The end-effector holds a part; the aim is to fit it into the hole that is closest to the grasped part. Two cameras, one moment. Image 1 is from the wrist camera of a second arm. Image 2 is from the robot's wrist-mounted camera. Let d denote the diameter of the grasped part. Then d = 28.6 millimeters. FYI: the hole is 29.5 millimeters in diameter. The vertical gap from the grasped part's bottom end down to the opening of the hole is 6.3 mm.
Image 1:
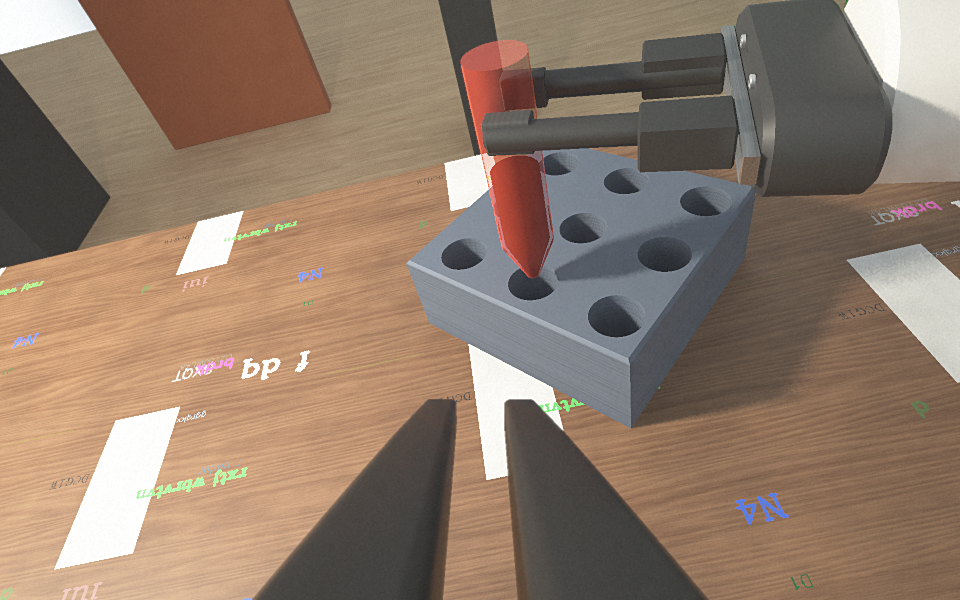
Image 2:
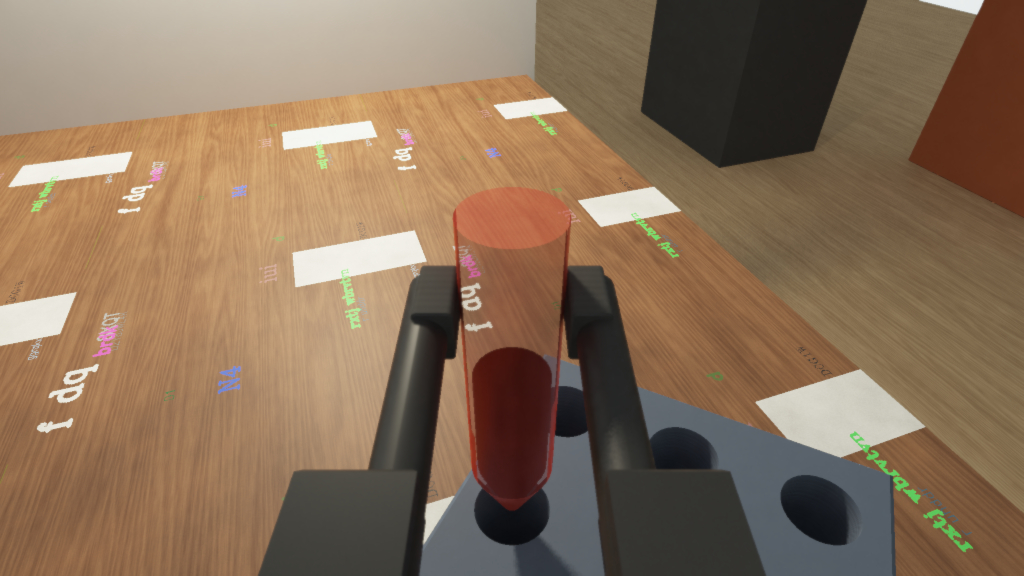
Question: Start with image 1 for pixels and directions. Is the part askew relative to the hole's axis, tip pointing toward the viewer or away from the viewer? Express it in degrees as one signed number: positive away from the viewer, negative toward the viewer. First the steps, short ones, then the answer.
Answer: If it were straight, the part would be seen about 47° from end-on
It's seen about 47° from end-on
Its back end leans 47 - 47 = 0°
Answer: 0

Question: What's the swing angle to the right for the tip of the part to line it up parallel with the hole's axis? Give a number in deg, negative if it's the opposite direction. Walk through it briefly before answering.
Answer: Tip at x=533, y=274
50 mm back along its center line: x=520, y=203
If it were straight, that would be at x=520, y=203
The difference has a component of 0.0 px to the right
At about 1.98 px/mm, that's 0.0 / 1.98 = 0.0 mm
Its back end leans asin(0.0 / 50) = 0° that way
Answer: 0
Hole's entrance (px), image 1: x=533, y=281
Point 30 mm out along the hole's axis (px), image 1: x=526, y=242
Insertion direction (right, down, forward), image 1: [0.19, 0.70, 0.69]
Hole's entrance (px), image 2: x=512, y=508
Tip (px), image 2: x=512, y=501
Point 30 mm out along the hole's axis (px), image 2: x=512, y=462
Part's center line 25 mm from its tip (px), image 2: x=512, y=463
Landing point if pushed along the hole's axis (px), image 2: x=512, y=510
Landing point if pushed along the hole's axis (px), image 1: x=534, y=281

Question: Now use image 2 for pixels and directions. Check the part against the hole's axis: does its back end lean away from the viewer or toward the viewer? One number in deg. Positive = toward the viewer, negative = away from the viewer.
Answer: 0
